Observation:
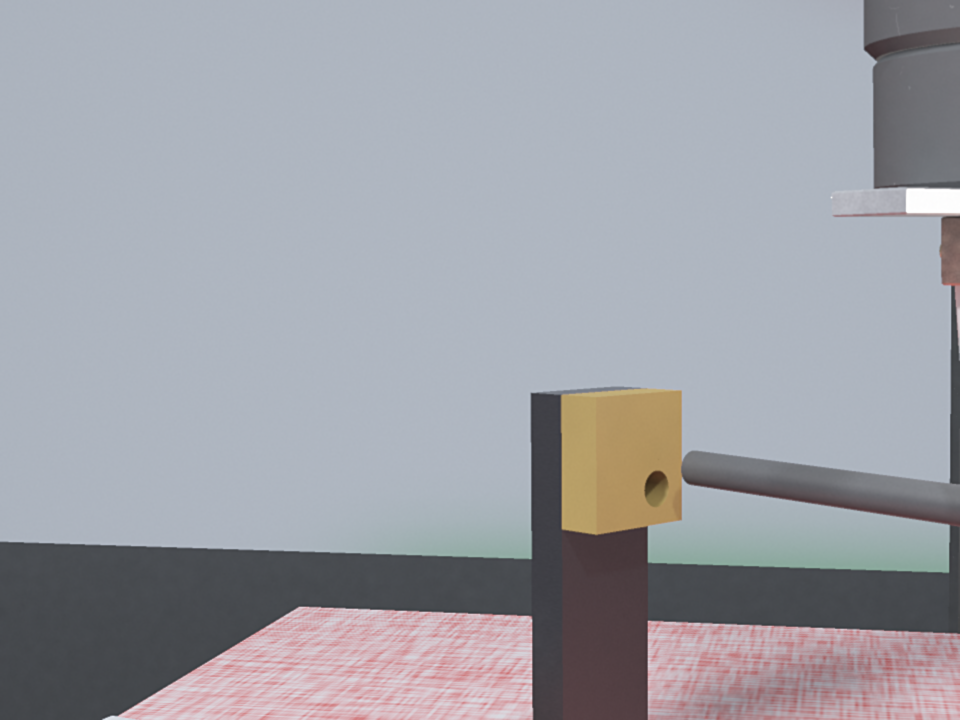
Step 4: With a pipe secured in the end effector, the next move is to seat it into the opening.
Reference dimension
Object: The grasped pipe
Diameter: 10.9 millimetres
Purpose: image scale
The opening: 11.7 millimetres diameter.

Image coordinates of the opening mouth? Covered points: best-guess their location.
(656, 488)

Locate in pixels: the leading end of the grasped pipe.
(693, 467)

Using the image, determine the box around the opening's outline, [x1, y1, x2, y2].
[644, 470, 668, 507]

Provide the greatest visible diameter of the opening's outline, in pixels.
37

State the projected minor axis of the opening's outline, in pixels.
24

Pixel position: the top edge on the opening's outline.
(658, 470)

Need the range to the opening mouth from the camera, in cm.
50.2 cm

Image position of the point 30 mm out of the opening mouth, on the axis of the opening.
(732, 497)

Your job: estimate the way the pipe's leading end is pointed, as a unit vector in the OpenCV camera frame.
[-0.63, -0.05, 0.77]

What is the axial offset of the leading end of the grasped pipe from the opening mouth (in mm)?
11.7

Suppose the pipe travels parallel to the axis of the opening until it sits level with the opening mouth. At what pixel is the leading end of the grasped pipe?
(664, 464)

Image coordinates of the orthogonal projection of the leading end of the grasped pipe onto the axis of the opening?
(685, 492)

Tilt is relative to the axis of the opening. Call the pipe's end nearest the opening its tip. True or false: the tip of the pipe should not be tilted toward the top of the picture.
True

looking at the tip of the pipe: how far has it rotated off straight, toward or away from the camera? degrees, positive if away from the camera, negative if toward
+3°

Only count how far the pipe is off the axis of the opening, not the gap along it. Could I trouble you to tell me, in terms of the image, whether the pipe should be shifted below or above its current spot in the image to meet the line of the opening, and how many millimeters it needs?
Below, 7.8 mm

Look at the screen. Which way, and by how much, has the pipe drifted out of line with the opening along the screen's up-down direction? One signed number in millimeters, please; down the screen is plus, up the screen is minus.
-7.8 mm

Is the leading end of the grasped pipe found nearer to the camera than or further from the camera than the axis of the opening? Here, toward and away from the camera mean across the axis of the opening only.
Further

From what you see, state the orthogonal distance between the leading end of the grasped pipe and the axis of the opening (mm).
8.2

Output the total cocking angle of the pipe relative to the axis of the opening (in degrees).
4
